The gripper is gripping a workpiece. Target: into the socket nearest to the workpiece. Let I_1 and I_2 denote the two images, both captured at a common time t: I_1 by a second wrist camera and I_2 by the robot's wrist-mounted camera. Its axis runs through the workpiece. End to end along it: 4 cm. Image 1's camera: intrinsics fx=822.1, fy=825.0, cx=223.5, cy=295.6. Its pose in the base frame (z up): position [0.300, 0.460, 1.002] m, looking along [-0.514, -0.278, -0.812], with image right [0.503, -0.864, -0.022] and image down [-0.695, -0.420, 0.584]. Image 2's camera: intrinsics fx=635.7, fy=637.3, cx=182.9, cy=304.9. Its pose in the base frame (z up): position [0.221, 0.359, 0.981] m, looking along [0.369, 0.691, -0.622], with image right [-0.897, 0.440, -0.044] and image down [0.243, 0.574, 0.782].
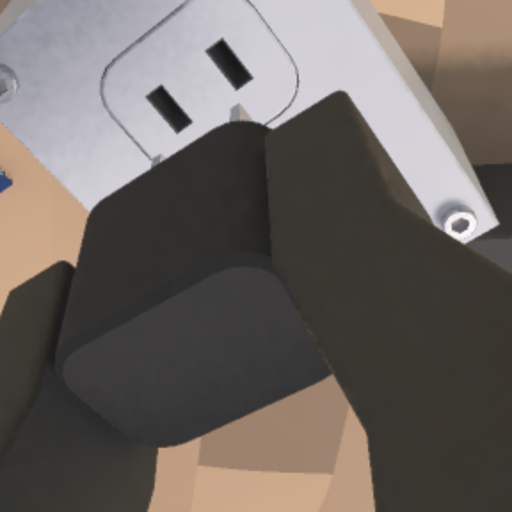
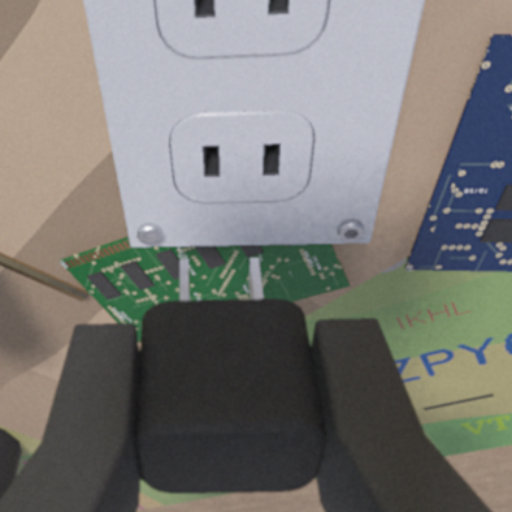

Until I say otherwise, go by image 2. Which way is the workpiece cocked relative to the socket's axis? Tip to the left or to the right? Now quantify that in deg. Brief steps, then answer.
Tip at x=219, y=270
30 mm back along its center line: x=226, y=405
If it were straight, that would be at x=217, y=413
The difference has a component of 9.4 px to the right
At about 6.47 px/mm, that's 9.4 / 6.47 = 1.5 mm
Its back end leans asin(1.5 / 30) = 3° that way, so its tip points to the left
Final answer: 3° left
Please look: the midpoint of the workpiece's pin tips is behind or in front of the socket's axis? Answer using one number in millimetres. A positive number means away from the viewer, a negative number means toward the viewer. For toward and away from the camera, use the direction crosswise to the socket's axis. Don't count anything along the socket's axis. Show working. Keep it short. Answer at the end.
Image 2: tip at x=219, y=270, socket at x=241, y=160
Image 1: tip at x=209, y=147, socket at x=198, y=87
Let g be the gap along the axis, d the offset away from image 2's camera, and s the offset to the right in image 2
s ≈ -4.5 mm
In image 2 it looks 19.6 mm out along the axis: 0.63 g + 0.78 d + 0.02 s = 19.6
In image 1 it looks 7.4 mm out along the axis: 0.37 g - 0.66 d + 0.66 s = 7.4
Solving: g = 29.9 mm, d = 1.1 mm
Final answer: +1.1
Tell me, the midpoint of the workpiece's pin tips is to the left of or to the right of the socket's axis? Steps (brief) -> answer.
Tip at x=219, y=270, socket at x=241, y=160
Gap along the axis ≈ 29.9 mm
Pushed straight in, it lands at x=220, y=165
Its miss has a component of 20.9 px to the left
Scale that way ≈ 4.69 px/mm
Offset = 20.9 / 4.69 = 4.5 mm
Final answer: left
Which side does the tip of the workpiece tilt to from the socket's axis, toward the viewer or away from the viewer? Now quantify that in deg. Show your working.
If it were straight, the workpiece would be seen about 48° from end-on
It's seen about 44° from end-on
Its back end leans 48 - 44 = 4° toward the viewer, so its tip points away from the viewer
Final answer: 4° away
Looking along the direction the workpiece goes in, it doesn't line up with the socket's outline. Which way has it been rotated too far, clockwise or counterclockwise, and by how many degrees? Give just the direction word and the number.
clockwise 2
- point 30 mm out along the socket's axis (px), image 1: x=188, y=171
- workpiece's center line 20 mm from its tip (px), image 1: x=204, y=238
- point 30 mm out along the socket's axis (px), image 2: x=243, y=265
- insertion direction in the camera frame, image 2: [0.04, -0.78, 0.62]
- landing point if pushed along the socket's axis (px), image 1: x=216, y=66
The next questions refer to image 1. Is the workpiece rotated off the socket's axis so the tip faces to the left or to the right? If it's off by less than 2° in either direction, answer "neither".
neither
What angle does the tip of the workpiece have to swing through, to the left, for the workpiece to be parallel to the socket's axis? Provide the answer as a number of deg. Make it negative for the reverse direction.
-1
